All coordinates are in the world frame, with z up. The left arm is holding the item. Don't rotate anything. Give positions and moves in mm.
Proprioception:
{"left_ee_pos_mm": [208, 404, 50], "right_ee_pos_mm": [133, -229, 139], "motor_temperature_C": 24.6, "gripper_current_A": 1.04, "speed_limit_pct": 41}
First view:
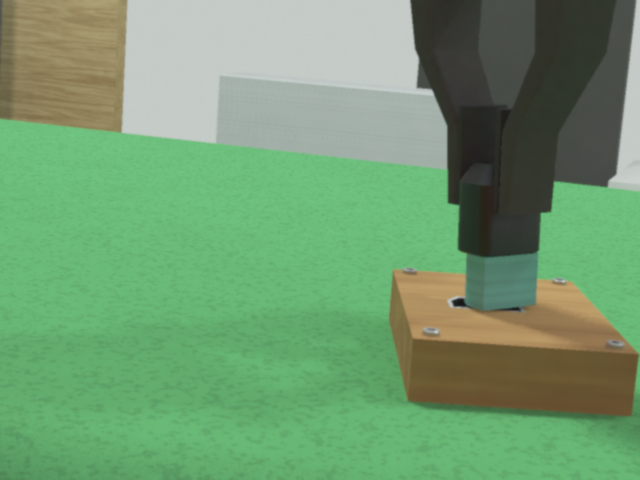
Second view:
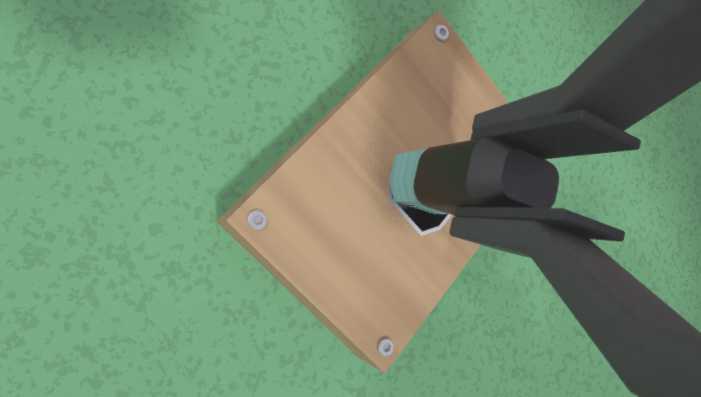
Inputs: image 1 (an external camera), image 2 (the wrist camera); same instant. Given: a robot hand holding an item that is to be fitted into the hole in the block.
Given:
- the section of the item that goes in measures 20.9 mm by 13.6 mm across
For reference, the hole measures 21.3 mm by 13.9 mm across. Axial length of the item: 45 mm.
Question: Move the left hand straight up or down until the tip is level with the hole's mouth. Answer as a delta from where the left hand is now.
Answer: [0, 0, -1]
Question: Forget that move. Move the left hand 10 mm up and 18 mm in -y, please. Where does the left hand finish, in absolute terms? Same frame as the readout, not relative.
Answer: [208, 386, 60]
